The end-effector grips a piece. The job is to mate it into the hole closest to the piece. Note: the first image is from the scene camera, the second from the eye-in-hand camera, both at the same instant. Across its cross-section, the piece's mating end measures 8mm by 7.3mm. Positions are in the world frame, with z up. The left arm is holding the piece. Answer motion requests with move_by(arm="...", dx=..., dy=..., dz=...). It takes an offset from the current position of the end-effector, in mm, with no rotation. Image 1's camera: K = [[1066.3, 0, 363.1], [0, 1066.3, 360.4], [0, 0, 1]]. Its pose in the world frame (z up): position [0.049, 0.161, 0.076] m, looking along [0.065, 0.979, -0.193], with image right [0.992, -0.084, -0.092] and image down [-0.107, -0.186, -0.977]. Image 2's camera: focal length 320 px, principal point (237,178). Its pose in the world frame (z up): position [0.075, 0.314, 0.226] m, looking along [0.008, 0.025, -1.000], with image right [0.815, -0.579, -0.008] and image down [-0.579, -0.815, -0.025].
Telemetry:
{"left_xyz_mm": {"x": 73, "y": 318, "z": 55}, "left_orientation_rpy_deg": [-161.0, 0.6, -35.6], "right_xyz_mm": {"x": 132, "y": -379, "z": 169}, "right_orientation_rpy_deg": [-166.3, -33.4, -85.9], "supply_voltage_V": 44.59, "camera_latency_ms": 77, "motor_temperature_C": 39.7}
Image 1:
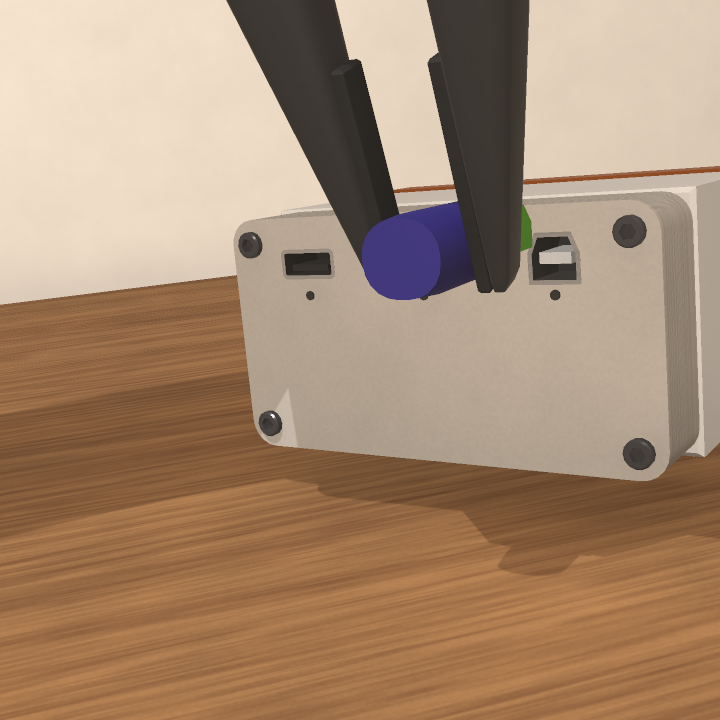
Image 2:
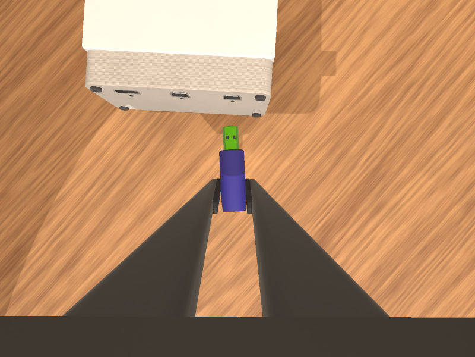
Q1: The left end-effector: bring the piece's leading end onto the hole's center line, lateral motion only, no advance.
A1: move_by(arm="left", dx=0, dy=0, dz=-8)

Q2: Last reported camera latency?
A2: 77 ms
